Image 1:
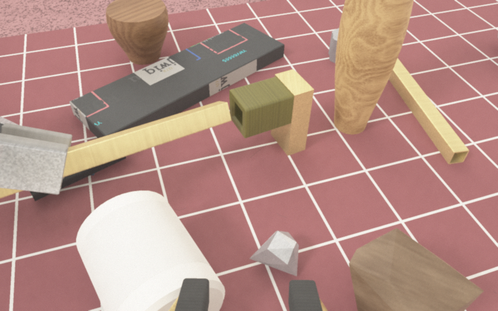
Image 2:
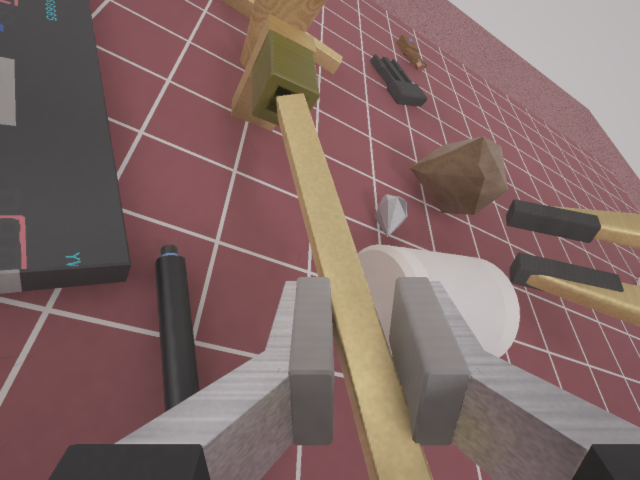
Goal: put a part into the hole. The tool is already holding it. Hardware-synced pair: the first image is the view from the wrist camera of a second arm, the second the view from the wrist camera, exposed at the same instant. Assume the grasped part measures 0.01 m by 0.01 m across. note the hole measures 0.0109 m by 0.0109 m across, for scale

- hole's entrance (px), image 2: x=285, y=105
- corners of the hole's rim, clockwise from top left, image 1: x=232, y=100, x=241, y=112, x=241, y=128, x=232, y=116
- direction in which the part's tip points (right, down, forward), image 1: [0.84, -0.32, 0.44]
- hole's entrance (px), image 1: x=237, y=114
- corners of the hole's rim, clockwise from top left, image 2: x=278, y=88, x=304, y=99, x=291, y=121, x=266, y=111
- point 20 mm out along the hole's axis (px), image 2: x=287, y=141
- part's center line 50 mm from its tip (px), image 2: x=321, y=213
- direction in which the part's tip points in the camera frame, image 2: [-0.22, -0.80, 0.55]
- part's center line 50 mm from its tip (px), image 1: x=133, y=140
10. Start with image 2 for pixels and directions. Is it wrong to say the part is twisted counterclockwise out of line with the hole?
No
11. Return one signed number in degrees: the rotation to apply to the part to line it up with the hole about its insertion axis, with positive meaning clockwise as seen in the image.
29
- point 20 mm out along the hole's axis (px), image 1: x=202, y=125
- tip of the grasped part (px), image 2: x=290, y=107
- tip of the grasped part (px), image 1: x=225, y=110
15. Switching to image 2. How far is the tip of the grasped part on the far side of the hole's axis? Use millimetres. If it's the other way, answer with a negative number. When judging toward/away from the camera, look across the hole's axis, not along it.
-4.1
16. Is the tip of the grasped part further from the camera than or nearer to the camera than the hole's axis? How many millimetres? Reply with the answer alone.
nearer, 4.1 mm
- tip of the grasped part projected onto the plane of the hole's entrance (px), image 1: x=236, y=107
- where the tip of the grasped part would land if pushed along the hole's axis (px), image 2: x=289, y=95
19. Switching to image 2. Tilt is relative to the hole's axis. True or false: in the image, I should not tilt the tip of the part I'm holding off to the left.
True
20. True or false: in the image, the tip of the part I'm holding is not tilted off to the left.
False
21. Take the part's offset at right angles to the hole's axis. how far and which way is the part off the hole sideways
1.9 mm right
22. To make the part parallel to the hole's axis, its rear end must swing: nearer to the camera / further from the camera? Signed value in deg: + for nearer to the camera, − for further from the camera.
-1
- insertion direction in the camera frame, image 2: [-0.10, -0.83, 0.55]
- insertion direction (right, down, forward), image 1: [0.89, -0.31, 0.32]
